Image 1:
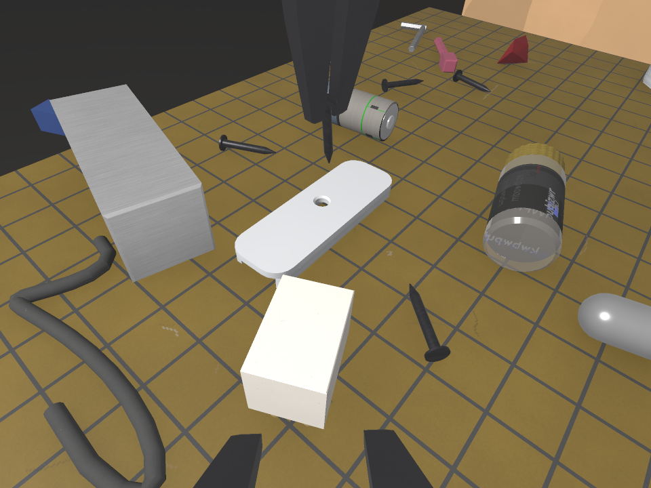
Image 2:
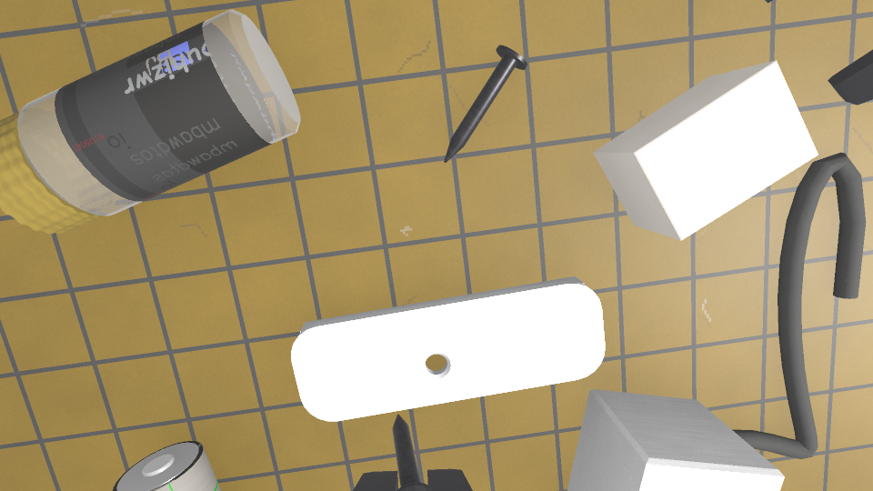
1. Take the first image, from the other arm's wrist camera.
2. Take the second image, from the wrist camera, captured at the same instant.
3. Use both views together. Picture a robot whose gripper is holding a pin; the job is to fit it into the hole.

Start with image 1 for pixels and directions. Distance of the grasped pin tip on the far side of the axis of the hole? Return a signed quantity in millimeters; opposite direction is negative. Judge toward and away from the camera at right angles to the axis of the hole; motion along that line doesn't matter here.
+14.1

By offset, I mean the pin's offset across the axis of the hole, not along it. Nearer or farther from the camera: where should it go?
nearer

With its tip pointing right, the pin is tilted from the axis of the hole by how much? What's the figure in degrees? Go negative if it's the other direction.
+5

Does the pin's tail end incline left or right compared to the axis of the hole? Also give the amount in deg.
Left, 5°
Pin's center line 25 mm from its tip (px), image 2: (408, 474)
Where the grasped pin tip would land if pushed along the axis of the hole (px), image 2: (398, 391)
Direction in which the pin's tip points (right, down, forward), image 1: [0.05, 0.65, 0.75]

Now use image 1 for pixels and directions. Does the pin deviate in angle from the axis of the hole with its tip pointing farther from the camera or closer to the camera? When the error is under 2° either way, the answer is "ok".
Farther

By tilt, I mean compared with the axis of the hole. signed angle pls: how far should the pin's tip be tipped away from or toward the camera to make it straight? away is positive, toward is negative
-4°
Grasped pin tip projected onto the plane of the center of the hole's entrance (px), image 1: (327, 184)
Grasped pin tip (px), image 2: (398, 415)
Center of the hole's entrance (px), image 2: (436, 365)
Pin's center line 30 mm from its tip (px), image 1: (326, 109)
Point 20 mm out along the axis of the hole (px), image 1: (323, 167)
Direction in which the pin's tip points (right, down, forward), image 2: [-0.16, -0.22, 0.96]
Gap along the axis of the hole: 13.4 mm
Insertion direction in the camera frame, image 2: [-0.05, -0.21, 0.98]
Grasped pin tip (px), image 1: (329, 163)
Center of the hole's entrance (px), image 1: (322, 200)
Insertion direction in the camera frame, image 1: [-0.04, 0.71, 0.71]
